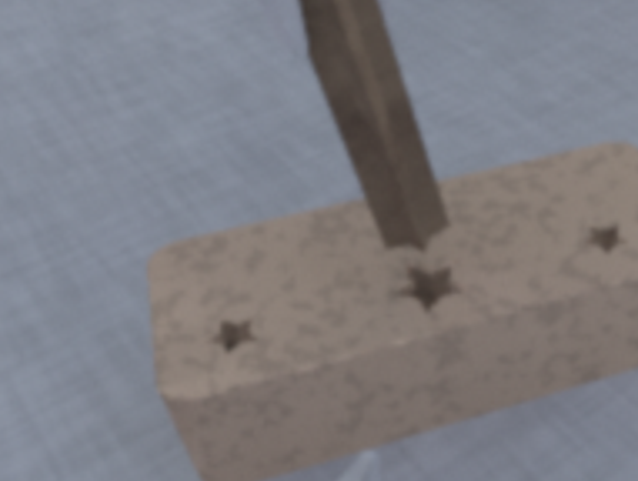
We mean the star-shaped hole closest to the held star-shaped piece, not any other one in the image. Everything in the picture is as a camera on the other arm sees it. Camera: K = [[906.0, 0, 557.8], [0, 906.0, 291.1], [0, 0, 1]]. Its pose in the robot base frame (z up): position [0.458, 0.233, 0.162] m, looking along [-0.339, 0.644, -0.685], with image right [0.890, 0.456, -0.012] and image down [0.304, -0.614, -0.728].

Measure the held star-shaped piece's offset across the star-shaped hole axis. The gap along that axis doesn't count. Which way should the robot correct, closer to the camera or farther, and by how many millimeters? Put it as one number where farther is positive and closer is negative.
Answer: -6.4 mm
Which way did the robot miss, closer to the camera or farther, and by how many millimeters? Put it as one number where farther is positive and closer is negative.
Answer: +6.4 mm
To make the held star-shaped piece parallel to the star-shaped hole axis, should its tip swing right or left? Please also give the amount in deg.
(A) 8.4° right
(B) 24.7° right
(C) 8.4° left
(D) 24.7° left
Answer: C
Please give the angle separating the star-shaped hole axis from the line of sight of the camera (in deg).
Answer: 47.9
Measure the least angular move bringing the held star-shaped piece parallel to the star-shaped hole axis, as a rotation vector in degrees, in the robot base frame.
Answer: [-7, 6, 0]
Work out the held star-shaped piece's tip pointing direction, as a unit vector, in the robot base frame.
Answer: [0.10, 0.11, -0.99]
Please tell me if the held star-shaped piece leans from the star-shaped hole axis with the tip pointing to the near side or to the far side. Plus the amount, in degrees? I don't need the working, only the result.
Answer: 1.6° to the far side
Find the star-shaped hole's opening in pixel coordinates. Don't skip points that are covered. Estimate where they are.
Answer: [429, 284]
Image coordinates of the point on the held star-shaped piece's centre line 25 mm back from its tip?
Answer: [381, 137]
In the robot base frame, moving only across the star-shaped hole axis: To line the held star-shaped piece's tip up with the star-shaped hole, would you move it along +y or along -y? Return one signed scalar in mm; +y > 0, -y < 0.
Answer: -4.2
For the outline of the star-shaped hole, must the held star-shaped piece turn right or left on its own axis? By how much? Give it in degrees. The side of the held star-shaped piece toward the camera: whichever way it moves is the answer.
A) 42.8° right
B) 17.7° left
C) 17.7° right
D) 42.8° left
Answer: B
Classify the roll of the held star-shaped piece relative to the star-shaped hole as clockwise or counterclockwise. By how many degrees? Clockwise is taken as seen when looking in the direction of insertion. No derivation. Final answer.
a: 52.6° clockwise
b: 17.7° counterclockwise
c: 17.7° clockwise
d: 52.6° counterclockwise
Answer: b
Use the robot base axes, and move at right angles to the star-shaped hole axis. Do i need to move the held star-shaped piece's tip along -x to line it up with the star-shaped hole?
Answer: No
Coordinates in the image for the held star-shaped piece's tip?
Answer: [415, 231]
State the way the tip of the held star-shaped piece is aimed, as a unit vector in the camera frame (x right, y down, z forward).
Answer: [0.15, 0.68, 0.72]
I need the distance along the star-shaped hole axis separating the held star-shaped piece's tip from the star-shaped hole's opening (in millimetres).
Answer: 9.7
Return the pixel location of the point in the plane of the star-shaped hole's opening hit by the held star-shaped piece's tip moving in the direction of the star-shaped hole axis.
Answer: [421, 265]
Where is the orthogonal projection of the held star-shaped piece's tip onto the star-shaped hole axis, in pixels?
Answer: [424, 249]
